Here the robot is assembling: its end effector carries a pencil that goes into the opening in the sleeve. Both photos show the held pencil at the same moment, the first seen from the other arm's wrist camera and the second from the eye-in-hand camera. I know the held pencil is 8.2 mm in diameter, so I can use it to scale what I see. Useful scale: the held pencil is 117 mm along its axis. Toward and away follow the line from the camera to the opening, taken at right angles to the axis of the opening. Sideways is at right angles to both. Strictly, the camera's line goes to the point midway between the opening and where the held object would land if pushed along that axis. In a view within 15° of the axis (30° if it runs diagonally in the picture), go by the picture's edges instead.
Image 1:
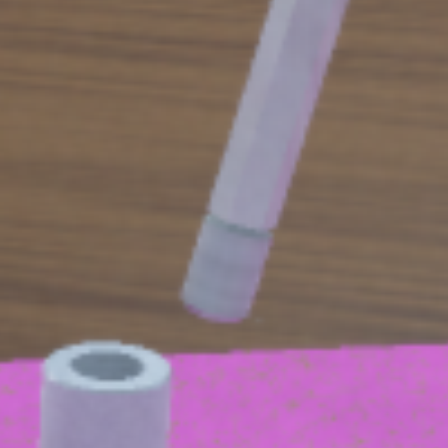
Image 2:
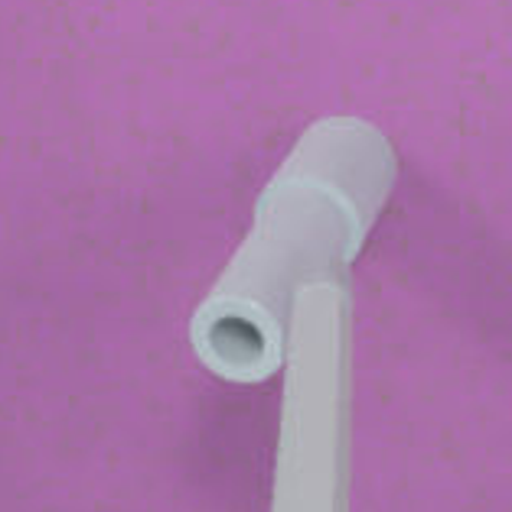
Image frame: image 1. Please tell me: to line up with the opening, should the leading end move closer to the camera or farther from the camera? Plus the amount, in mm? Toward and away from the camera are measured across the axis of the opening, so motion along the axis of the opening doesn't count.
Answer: Closer, 15 mm

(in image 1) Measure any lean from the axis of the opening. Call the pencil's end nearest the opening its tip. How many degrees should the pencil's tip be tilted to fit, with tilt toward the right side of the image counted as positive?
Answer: 13°

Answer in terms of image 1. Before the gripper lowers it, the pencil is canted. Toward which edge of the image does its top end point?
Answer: Right

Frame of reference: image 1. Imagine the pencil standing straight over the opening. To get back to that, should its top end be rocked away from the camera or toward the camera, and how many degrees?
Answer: Toward the camera, 7 degrees.

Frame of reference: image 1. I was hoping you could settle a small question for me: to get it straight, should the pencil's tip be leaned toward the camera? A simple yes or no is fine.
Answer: No

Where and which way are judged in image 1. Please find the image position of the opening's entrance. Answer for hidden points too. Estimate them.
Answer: [107, 365]

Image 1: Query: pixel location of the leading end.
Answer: [211, 313]

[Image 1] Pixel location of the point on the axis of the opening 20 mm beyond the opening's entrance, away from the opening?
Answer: [117, 197]

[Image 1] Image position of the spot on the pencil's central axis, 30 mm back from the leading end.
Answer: [289, 66]

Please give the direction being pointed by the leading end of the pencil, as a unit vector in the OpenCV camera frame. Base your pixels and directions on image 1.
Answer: [-0.24, 0.90, 0.36]

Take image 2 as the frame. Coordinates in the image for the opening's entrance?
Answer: [236, 341]

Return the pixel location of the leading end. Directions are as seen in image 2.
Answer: [324, 276]

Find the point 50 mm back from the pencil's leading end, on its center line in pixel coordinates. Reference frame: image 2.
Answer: [314, 458]

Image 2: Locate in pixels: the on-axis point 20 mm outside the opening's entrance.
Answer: [191, 414]

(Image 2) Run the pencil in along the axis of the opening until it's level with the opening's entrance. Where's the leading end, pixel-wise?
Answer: [326, 273]

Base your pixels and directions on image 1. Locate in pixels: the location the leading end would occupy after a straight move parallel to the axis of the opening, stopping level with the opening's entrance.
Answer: [211, 320]

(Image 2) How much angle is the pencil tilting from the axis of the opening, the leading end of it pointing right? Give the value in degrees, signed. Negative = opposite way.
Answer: -10

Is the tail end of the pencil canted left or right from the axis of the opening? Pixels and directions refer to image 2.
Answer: Right
